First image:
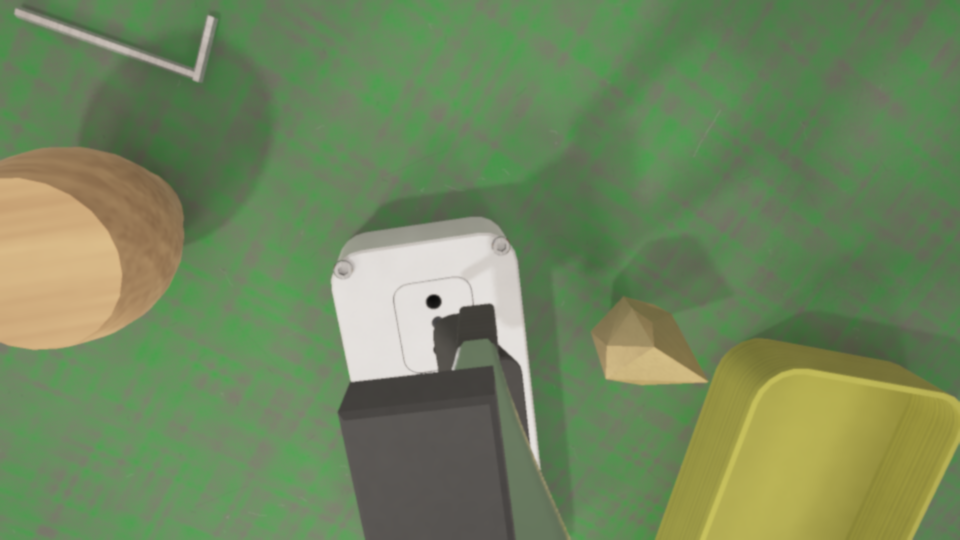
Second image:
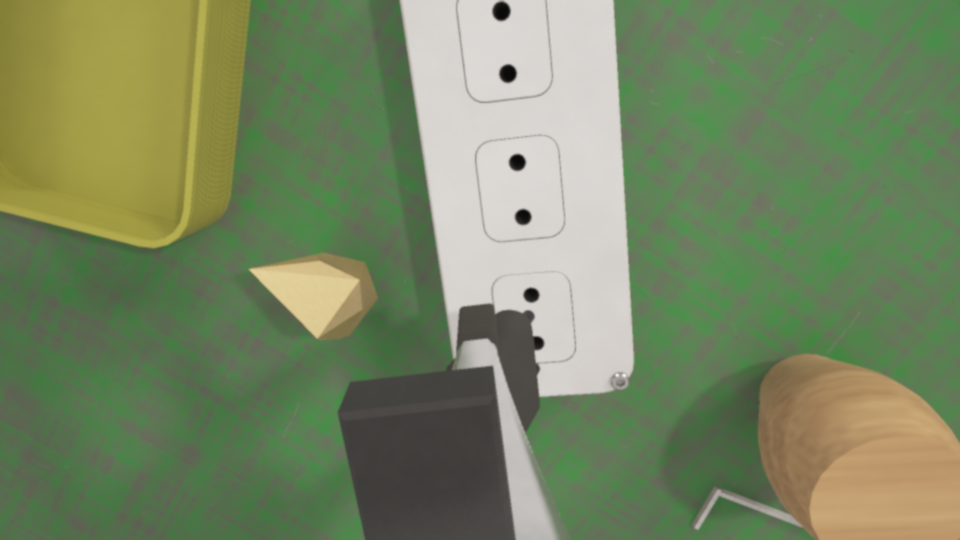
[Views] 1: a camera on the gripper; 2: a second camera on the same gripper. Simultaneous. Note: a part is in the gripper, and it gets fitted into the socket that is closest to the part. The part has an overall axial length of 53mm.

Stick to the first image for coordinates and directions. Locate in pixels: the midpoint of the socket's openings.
x=437, y=325

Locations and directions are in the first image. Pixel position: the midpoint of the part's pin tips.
x=441, y=347

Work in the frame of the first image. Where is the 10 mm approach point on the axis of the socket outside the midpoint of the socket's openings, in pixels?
x=438, y=336

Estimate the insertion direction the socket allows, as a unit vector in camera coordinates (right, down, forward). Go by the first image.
[-0.11, -0.29, 0.95]

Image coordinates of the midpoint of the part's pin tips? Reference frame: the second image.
x=531, y=341

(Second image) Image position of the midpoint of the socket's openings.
x=534, y=319

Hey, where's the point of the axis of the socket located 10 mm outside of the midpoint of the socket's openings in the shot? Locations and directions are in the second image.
x=533, y=330

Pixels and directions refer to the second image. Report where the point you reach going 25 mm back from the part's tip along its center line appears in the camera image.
x=508, y=375

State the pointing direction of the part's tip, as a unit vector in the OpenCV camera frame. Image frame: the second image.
[0.36, -0.30, 0.88]

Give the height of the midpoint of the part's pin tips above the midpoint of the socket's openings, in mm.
20 mm

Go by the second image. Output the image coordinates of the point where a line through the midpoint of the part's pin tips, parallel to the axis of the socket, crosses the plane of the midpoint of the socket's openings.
x=533, y=319

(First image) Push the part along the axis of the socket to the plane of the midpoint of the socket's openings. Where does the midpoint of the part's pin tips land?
x=438, y=325

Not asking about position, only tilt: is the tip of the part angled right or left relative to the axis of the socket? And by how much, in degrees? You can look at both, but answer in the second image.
right, 15°

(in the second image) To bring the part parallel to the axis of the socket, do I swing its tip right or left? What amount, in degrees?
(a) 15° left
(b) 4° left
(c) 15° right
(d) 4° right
a

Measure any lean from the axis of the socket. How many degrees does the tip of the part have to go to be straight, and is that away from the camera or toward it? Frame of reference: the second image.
2°, away from the camera

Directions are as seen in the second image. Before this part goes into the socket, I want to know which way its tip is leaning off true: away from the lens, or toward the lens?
Toward the lens
